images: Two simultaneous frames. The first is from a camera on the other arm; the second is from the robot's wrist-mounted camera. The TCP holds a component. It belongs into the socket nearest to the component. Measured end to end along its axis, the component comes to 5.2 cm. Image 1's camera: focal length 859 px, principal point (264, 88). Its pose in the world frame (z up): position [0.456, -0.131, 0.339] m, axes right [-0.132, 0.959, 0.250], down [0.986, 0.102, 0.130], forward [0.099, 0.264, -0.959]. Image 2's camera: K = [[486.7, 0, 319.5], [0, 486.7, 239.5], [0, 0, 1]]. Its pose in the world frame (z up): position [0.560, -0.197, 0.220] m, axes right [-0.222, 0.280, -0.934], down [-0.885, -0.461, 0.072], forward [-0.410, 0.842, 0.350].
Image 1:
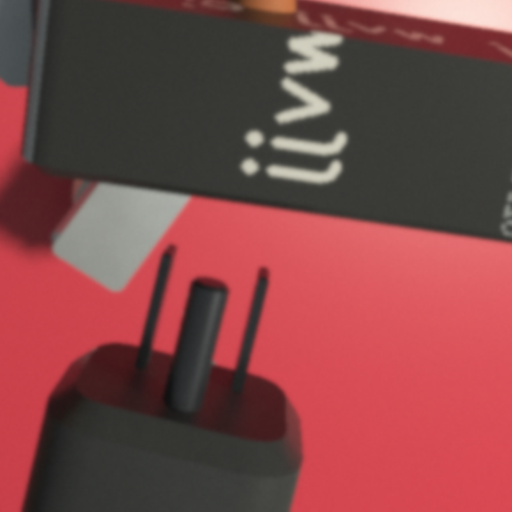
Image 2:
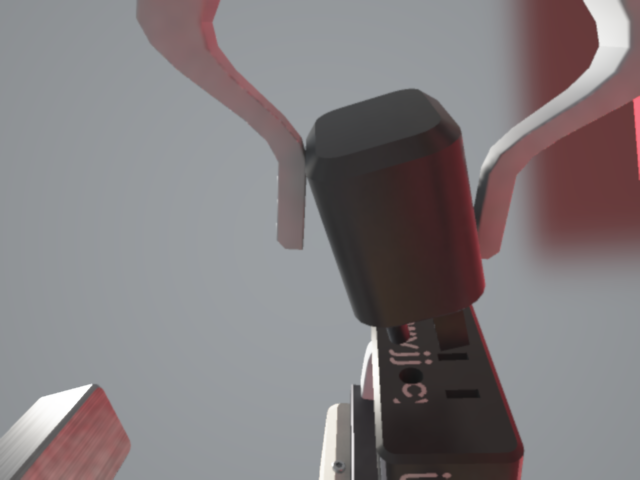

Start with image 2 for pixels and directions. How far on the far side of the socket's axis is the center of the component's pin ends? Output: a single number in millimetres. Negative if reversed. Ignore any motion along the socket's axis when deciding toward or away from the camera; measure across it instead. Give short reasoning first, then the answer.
Image 2: leading end at (425, 332), socket at (435, 375)
Image 1: leading end at (214, 269), socket at (234, 163)
Let g be the gap along the axis, d the offset away from image 2's camera, and s the offset to the right in image 2
s ≈ -2.4 mm
In image 2 it looks 9.3 mm out along the axis: 0.74 g + 0.68 d + 0.01 s = 9.3
In image 1 it looks -0.3 mm across the axis (right is positive): 0.99 d - 0.16 s = -0.3
Solving: g = 13.2 mm, d = -0.7 mm
=> -0.7

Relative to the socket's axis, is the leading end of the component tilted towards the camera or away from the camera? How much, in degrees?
away, 6°

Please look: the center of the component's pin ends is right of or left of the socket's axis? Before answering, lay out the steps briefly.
Leading end at (425, 332), socket at (435, 375)
Gap along the axis ≈ 13.3 mm
Pushed straight in, it lands at (425, 376)
Its miss has a component of 10.1 px left
Scale that way ≈ 4.25 px/mm
Offset = 10.1 / 4.25 = 2.4 mm
=> left

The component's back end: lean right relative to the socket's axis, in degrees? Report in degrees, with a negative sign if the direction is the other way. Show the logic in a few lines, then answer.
Leading end at (425, 332)
50 mm back along its center line: (374, 129)
If it were straight, that would be at (423, 114)
The difference has a component of 48.0 px left
At about 5.6 px/mm, that's 48.0 / 5.6 = 8.6 mm
Its back end leans asin(8.6 / 50) = 10° that way, so its leading end points right
=> -10

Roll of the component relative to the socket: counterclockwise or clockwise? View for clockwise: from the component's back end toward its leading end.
counterclockwise

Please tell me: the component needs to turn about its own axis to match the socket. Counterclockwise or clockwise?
clockwise

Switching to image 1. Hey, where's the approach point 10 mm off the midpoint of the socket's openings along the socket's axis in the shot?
(222, 238)

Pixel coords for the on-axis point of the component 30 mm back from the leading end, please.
(158, 499)

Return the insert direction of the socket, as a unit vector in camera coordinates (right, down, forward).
[0.16, -0.96, -0.22]

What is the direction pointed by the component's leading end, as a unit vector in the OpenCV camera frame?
[0.24, -0.97, -0.03]

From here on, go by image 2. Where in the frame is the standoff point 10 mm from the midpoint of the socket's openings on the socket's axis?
(435, 342)

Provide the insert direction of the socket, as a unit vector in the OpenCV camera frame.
[0.10, 0.89, 0.45]

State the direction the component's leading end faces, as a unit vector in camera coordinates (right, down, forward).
[0.29, 0.82, 0.50]

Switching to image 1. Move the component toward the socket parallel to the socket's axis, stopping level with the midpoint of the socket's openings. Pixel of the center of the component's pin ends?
(231, 169)
